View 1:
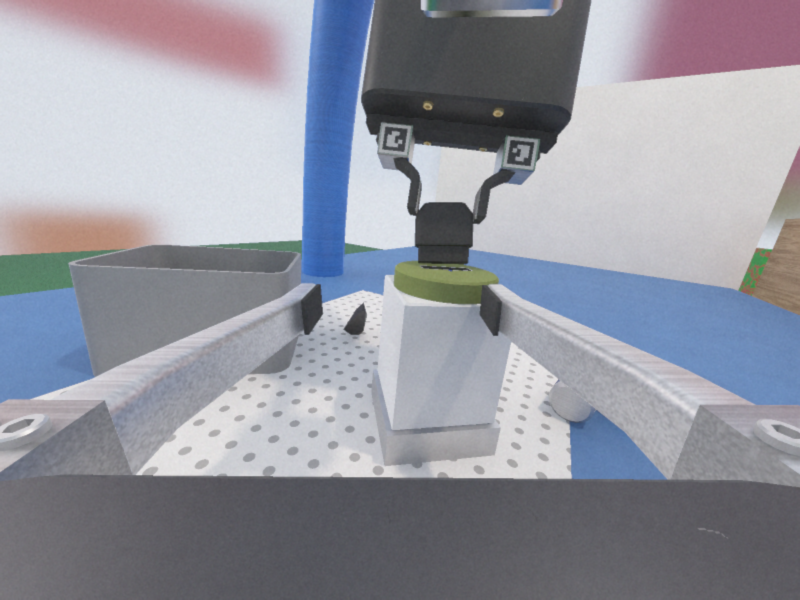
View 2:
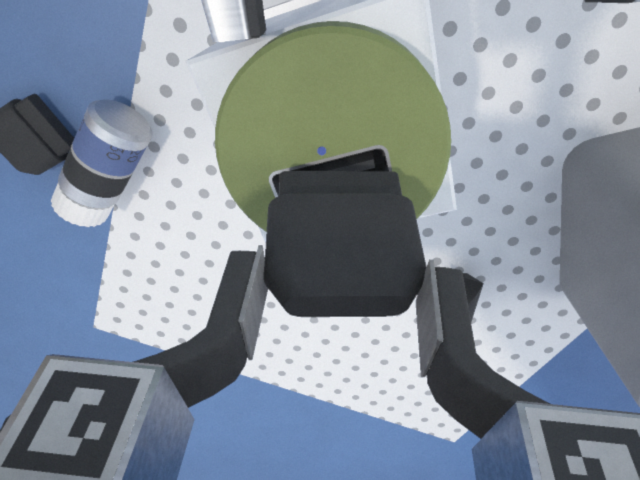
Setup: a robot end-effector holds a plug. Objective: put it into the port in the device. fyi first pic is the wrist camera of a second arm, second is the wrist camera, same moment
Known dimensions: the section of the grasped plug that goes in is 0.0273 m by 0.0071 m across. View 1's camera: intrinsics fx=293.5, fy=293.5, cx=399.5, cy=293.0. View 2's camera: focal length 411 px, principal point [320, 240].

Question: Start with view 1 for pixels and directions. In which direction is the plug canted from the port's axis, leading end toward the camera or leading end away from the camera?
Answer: Toward

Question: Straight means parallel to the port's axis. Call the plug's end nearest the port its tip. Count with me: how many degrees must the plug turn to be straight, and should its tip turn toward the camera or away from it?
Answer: 19 degrees, away from the camera.

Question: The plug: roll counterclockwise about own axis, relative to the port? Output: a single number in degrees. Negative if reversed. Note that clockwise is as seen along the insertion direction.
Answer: -19

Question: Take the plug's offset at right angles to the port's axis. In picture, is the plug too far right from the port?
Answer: No

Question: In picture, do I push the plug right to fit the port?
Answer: Yes

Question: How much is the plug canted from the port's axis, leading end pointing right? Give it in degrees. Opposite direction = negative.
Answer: +6

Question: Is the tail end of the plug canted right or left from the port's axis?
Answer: Left

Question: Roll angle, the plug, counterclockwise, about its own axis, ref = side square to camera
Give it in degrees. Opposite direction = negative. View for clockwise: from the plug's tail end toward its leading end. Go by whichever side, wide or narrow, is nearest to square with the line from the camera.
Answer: +2

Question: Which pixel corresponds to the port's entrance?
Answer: [446, 268]

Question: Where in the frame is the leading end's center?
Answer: [442, 262]

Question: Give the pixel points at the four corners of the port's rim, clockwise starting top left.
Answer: [420, 265], [466, 268], [472, 271], [423, 268]

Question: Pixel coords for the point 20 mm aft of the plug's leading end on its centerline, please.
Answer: [443, 227]

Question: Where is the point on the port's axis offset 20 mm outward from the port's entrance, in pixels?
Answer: [451, 231]

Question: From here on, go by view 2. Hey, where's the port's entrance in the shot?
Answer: [329, 176]

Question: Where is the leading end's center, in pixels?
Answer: [338, 181]

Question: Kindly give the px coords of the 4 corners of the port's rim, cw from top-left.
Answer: [269, 175], [383, 146], [390, 176], [280, 202]

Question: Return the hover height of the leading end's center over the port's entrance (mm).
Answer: 2.8

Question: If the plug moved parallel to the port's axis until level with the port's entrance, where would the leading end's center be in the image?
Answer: [338, 176]

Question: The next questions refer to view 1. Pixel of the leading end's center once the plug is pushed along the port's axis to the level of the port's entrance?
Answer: [442, 267]
